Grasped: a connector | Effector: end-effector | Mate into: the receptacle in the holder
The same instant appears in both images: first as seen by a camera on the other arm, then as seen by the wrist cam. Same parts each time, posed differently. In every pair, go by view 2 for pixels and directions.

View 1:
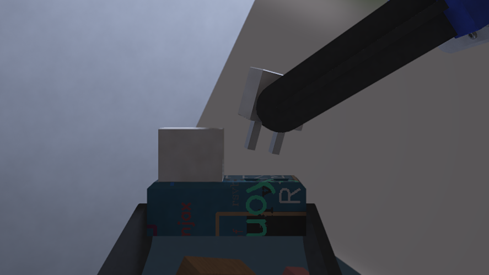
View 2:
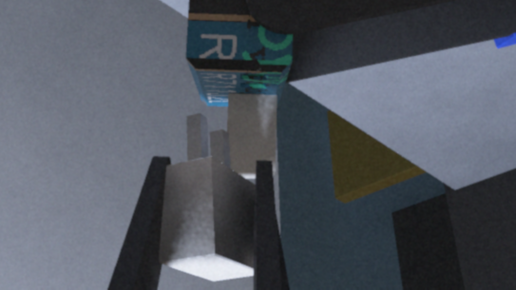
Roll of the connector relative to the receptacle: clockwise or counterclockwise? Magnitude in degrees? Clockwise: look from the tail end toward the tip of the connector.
24° counterclockwise
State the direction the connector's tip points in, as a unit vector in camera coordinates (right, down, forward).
[-0.05, -0.86, 0.50]

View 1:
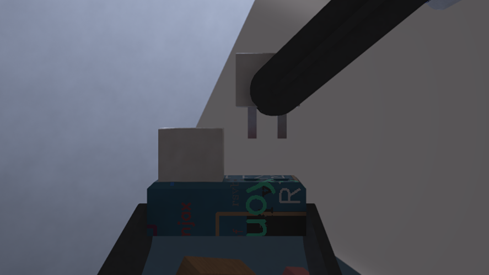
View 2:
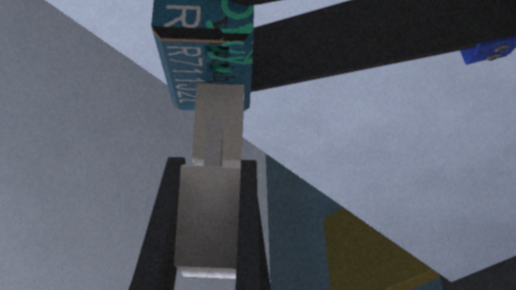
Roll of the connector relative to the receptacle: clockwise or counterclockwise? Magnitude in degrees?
0°
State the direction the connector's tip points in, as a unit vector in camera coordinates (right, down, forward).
[0.04, -0.91, 0.41]

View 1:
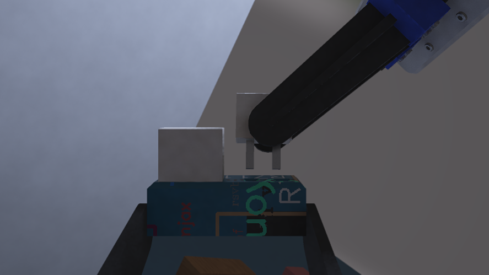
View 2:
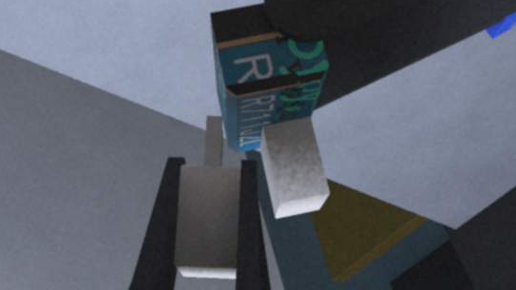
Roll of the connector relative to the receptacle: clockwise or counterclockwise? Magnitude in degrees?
0°
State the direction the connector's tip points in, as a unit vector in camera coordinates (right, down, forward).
[0.04, -0.91, 0.41]
